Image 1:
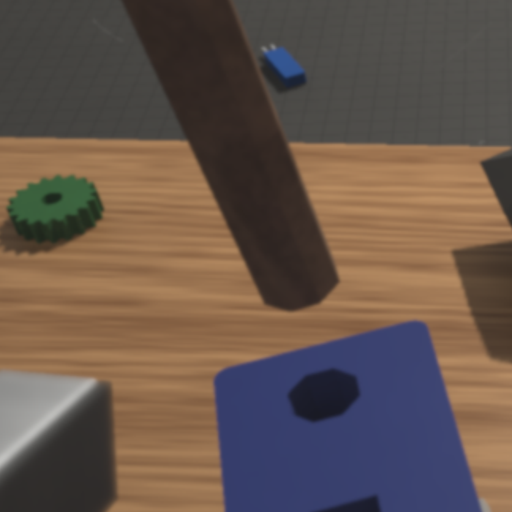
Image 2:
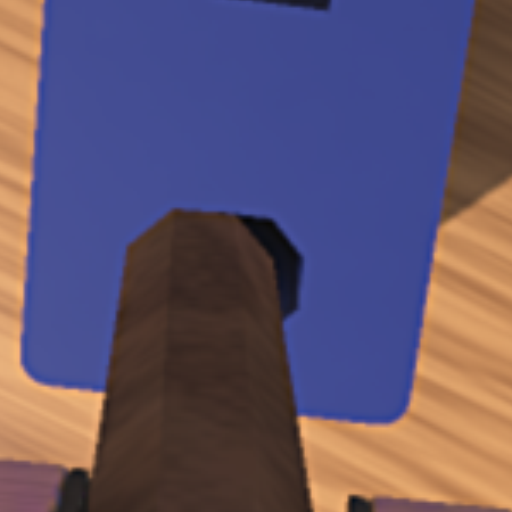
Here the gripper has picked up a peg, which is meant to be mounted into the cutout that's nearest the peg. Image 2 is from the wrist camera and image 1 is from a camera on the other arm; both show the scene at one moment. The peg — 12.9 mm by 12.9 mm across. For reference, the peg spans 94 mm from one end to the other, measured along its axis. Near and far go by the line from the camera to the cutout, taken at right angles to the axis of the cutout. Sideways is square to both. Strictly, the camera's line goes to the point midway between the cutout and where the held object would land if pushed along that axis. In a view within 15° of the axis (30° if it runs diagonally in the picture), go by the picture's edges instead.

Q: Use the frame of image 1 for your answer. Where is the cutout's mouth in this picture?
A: x=323, y=394

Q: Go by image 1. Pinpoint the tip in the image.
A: x=301, y=286

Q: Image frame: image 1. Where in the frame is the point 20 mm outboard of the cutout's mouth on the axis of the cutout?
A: x=294, y=316

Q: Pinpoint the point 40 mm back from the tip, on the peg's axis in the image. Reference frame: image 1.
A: x=210, y=73

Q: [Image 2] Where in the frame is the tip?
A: x=197, y=280

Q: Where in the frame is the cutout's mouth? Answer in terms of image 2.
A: x=239, y=276

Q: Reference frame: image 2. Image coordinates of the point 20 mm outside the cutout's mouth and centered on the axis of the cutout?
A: x=233, y=330

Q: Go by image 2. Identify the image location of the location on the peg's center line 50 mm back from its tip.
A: x=197, y=483

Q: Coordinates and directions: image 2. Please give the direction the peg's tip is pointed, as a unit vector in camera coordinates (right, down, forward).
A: [-0.08, -0.38, 0.92]

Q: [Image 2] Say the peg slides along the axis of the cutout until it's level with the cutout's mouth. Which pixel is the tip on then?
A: x=212, y=200

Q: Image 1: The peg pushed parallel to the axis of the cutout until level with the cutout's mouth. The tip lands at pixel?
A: x=348, y=417

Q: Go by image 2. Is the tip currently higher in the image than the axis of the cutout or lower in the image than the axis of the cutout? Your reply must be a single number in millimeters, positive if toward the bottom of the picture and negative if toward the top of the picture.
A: -8.4

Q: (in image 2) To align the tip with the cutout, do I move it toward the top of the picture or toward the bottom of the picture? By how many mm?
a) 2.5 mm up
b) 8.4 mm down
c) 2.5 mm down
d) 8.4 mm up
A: b

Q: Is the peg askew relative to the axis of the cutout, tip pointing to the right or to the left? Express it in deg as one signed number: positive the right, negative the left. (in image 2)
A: -3

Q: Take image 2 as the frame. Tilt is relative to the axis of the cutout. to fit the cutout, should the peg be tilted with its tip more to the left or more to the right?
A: right

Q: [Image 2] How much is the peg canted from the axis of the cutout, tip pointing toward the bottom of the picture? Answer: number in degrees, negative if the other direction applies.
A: 1

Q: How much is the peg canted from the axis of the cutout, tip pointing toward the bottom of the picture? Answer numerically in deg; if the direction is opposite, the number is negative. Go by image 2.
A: 1
